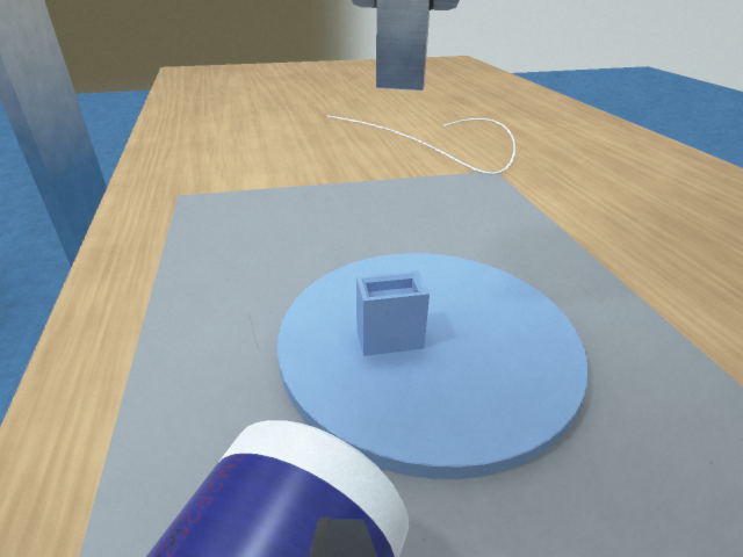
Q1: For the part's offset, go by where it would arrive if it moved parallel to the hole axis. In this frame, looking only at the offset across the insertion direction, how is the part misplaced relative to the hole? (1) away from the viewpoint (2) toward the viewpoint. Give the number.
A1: 2
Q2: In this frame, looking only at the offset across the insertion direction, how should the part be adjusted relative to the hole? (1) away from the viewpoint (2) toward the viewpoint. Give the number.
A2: 1
